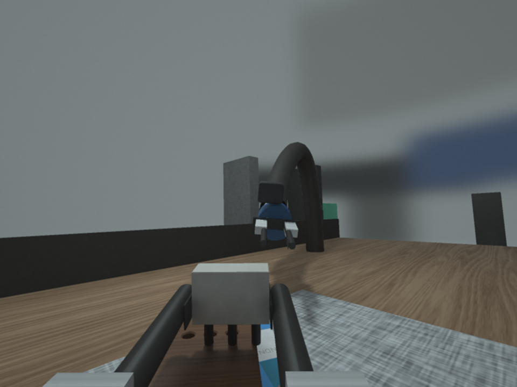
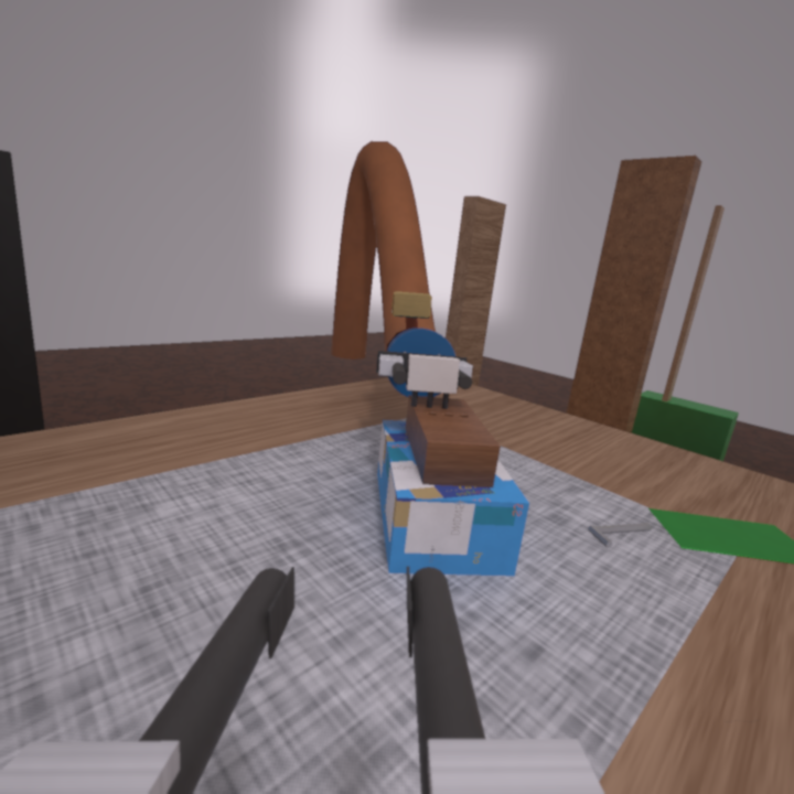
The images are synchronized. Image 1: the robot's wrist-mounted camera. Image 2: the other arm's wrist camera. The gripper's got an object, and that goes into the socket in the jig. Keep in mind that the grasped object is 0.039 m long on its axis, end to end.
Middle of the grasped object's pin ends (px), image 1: (232, 342)
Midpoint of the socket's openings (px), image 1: (210, 333)
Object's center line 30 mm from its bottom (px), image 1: (231, 284)
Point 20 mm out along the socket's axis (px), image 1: (210, 296)
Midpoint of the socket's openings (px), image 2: (448, 414)
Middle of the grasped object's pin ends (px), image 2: (429, 407)
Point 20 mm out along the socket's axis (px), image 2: (451, 389)
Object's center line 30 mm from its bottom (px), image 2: (432, 368)
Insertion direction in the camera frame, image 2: [-0.10, 0.95, 0.28]
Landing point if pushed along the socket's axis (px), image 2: (429, 408)
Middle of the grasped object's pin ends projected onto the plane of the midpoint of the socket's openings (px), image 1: (232, 344)

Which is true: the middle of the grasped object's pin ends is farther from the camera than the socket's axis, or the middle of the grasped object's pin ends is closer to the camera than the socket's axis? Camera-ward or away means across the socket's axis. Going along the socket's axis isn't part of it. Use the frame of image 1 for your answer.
Closer

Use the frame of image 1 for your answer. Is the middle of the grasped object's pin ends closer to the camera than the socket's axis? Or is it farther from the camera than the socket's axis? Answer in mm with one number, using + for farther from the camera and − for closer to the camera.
-13.1

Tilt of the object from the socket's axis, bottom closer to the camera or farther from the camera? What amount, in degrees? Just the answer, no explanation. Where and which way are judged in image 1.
Farther, 7°

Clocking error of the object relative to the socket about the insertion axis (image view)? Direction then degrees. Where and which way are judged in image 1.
CW 5 deg

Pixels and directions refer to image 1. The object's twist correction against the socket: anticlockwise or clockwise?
The twist correction is anticlockwise.

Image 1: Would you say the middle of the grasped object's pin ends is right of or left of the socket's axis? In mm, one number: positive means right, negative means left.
11.5

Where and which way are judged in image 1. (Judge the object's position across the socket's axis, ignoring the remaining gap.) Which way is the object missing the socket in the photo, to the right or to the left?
It's missing it to the right.

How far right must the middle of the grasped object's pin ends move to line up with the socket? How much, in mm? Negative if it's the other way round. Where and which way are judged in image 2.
14.9

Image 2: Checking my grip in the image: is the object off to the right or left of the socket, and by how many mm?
Left, 14.9 mm
